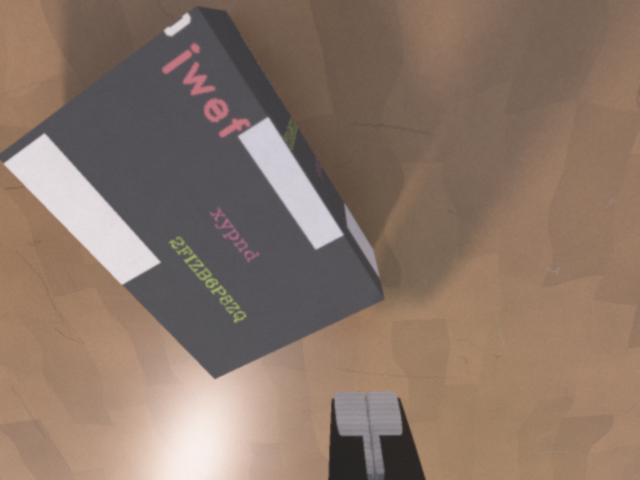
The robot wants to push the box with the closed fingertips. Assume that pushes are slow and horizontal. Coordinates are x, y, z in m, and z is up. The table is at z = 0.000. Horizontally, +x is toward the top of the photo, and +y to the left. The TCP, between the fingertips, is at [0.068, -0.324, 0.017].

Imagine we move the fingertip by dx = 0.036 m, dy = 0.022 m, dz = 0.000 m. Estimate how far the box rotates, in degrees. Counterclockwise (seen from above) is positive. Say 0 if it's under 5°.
0

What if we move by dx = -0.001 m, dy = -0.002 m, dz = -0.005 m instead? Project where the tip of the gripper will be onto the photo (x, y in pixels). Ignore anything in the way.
[368, 392]

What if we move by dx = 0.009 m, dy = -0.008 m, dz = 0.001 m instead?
[400, 385]
